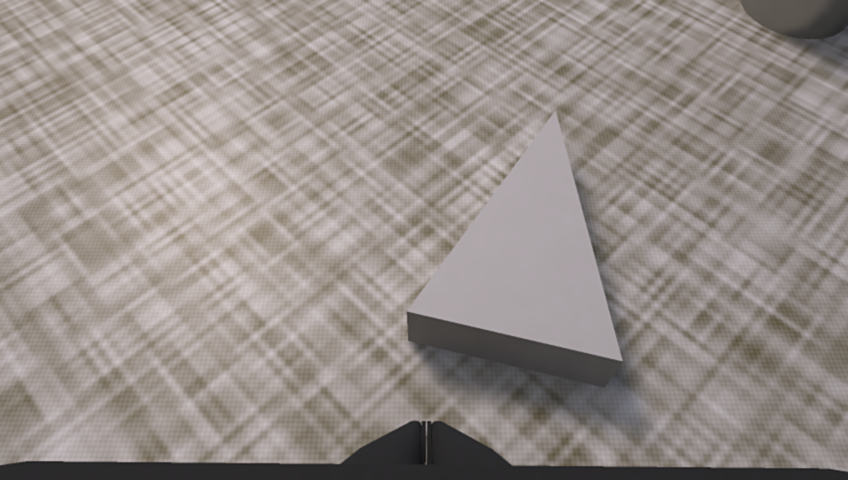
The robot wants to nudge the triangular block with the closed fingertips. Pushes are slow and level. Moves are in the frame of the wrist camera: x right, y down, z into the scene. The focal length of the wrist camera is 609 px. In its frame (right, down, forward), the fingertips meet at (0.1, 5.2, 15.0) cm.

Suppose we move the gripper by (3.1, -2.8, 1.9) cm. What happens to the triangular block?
It slides, and turns counterclockwise by about 10° (seen from above).

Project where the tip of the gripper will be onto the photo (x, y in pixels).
(538, 329)

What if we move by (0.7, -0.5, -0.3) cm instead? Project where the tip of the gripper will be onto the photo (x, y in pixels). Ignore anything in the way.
(453, 435)
